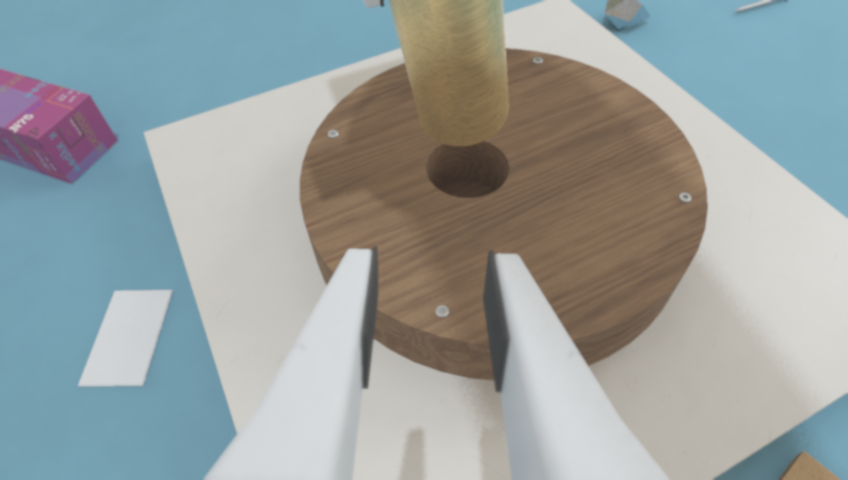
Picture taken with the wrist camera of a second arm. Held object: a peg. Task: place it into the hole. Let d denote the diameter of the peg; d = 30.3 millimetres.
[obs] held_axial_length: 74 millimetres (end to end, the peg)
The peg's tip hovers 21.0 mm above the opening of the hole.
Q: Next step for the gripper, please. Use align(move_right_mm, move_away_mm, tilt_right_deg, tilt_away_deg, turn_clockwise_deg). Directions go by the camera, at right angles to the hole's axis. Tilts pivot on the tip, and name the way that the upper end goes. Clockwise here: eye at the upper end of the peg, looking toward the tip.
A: align(1.8, -4.5, 7, 9, 0)
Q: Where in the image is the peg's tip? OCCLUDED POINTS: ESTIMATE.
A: x=464, y=114
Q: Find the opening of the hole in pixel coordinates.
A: x=467, y=166
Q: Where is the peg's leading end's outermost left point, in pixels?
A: x=426, y=116
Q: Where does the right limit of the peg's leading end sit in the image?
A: x=503, y=111
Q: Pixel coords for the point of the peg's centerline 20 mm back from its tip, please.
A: x=457, y=71
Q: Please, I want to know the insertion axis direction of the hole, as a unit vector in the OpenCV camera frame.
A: [0.03, 0.60, 0.80]
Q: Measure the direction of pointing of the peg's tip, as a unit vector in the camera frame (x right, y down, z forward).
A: [0.17, 0.47, 0.87]
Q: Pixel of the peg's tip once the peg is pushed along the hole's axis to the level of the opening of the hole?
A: x=462, y=158
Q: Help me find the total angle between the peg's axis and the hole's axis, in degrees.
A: 12
